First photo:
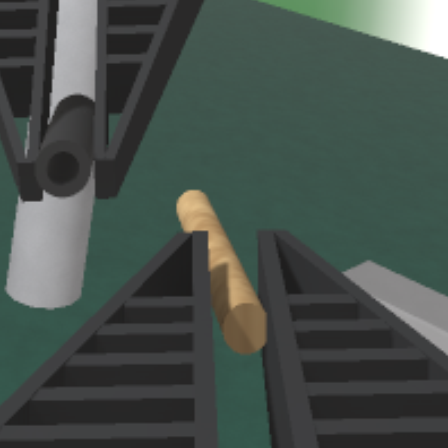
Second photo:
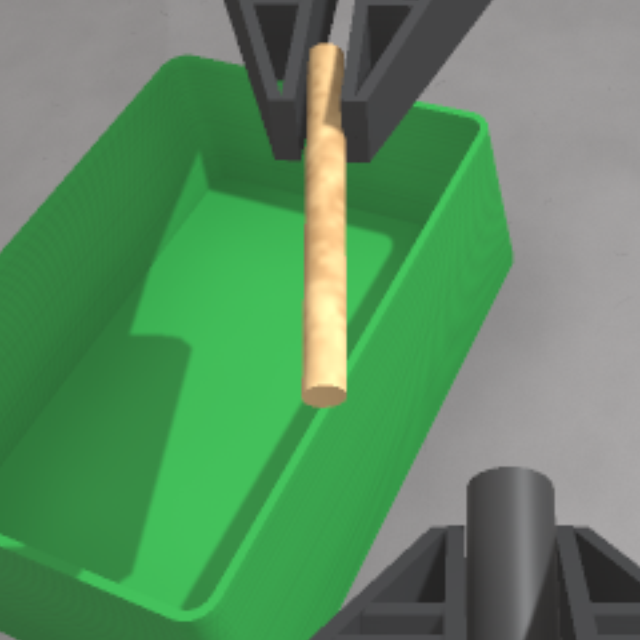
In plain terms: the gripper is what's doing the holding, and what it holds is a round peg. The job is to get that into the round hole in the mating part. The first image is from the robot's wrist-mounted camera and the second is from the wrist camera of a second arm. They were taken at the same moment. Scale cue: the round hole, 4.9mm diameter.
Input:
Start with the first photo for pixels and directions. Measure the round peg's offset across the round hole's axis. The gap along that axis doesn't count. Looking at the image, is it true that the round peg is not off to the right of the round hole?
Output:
No
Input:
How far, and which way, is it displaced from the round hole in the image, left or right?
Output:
19.1 mm right
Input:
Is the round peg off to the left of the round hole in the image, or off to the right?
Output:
It's off to the right.
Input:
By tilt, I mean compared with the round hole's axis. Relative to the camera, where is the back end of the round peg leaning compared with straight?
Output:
Toward the camera
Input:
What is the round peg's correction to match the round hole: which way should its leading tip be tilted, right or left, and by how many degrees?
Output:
Right, 4.3 degrees
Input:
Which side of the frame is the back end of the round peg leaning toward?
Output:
Right
